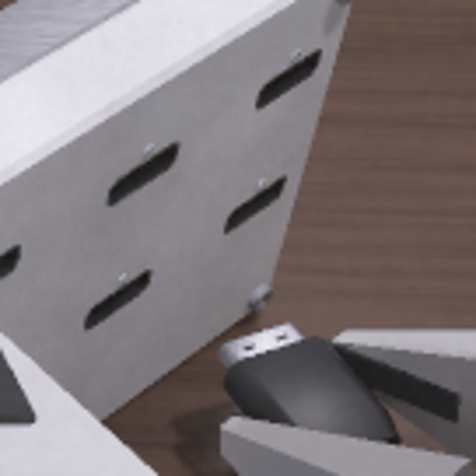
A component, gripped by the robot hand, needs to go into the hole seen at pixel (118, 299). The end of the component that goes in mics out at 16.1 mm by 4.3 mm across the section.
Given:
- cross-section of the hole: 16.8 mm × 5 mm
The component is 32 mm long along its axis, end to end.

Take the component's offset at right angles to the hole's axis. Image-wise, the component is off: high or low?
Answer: High
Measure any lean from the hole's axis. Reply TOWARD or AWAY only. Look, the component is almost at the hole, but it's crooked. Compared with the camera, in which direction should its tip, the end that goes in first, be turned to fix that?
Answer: TOWARD
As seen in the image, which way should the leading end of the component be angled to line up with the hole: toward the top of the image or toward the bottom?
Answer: bottom
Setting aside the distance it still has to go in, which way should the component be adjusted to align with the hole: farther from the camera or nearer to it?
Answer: Nearer
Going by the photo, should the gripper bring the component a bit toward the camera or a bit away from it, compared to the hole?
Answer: A bit toward the camera, 29 mm.
